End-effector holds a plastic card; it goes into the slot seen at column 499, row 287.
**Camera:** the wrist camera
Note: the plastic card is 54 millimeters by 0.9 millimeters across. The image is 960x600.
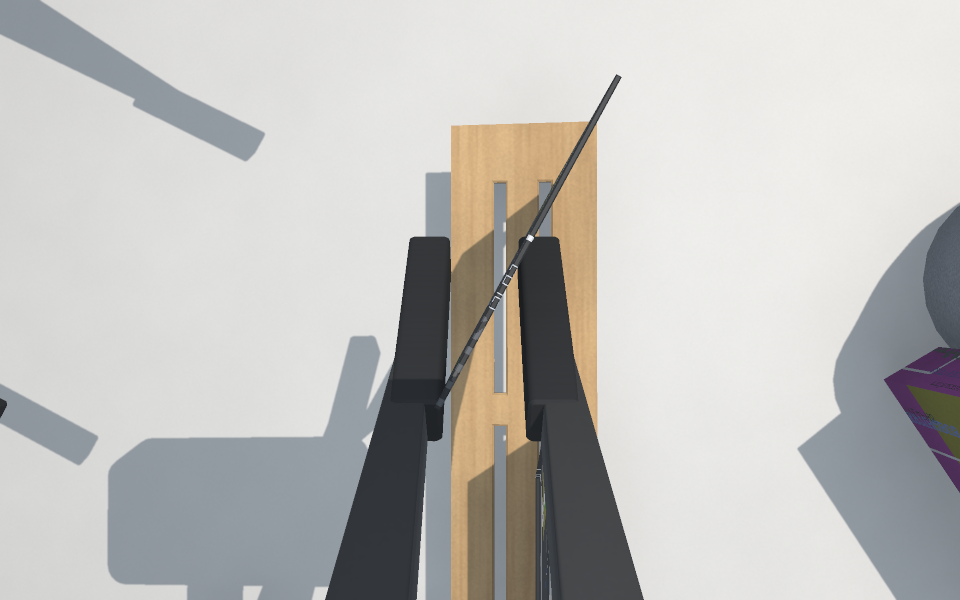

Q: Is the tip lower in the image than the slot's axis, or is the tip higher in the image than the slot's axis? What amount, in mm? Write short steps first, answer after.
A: Tip at (508, 271), slot at (499, 287)
Gap along the axis ≈ 3.9 mm
Pushed straight in, it lands at (509, 272)
Its miss has a component of 15.5 px up in the image
Scale that way ≈ 3.74 px/mm
Offset = 15.5 / 3.74 = 4.1 mm
=> Higher, 4.1 mm

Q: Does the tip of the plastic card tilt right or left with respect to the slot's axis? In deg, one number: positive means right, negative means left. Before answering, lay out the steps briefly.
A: Tip at (508, 271)
50 mm back along its center line: (516, 258)
If it were straight, that would be at (487, 259)
The difference has a component of 29.1 px right
At about 5.19 px/mm, that's 29.1 / 5.19 = 5.6 mm
Its back end leans asin(5.6 / 50) = 6° that way, so its tip points left
=> -6

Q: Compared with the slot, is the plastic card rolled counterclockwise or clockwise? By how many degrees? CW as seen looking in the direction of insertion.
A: Clockwise, 29 degrees

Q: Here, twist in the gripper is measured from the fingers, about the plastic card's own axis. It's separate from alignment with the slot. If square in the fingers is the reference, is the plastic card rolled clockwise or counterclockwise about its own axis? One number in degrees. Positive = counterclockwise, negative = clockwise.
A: -29

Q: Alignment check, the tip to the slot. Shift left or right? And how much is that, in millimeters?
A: Left, 2.5 mm
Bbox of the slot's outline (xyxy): [493, 182, 505, 393]
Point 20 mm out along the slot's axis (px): (492, 285)
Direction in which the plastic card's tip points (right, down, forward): [0.01, 0.01, 1.00]
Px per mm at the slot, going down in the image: 3.7
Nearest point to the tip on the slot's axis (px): (498, 287)
